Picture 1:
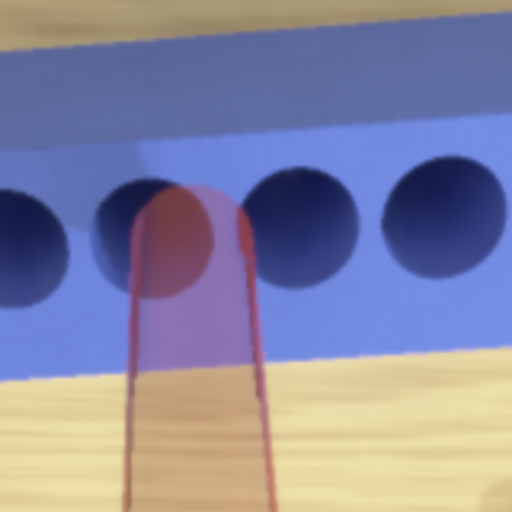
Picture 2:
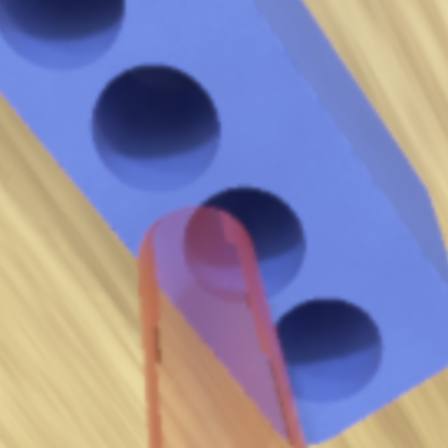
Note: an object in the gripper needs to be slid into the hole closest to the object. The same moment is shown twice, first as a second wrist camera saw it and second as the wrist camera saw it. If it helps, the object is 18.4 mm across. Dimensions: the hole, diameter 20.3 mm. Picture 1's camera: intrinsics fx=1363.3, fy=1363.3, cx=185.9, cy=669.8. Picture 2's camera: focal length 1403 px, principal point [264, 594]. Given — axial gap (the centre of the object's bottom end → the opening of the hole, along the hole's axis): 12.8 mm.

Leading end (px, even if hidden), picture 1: [191, 239]
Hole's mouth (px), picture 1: [151, 240]
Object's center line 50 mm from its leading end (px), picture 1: [197, 424]
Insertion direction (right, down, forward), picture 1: [0.00, -0.62, 0.78]
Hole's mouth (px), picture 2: [244, 246]
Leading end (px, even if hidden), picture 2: [195, 261]
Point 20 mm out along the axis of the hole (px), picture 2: [245, 297]
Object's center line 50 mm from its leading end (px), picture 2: [218, 398]
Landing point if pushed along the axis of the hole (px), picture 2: [197, 230]
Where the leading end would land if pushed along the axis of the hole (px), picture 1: [191, 209]
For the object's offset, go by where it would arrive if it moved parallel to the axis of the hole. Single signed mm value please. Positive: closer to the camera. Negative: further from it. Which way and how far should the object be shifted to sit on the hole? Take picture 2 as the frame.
-2.6
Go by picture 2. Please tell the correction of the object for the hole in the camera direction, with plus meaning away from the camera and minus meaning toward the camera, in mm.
+2.6 mm
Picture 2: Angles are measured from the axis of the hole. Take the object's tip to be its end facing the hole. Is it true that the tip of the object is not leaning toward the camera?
Yes
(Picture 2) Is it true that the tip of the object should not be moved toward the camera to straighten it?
No
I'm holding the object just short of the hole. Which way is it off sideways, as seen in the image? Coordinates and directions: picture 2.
Left.
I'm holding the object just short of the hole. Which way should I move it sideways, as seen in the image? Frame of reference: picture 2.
Right.
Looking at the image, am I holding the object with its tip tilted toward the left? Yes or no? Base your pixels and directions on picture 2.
Yes
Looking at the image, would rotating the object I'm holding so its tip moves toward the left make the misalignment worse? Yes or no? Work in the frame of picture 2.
Yes
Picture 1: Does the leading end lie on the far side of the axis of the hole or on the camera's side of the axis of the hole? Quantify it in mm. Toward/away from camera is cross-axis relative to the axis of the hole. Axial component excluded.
Camera's side, 5.2 mm
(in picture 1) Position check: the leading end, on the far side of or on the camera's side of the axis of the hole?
Camera's side
